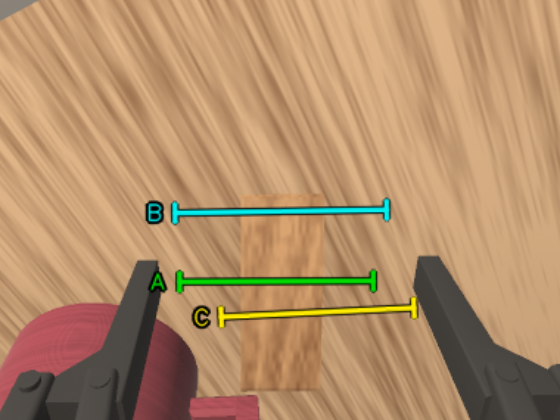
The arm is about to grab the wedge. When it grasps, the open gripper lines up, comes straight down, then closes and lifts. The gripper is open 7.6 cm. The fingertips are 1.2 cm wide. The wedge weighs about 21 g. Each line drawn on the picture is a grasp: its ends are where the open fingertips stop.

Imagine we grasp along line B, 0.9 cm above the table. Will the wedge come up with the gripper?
No.
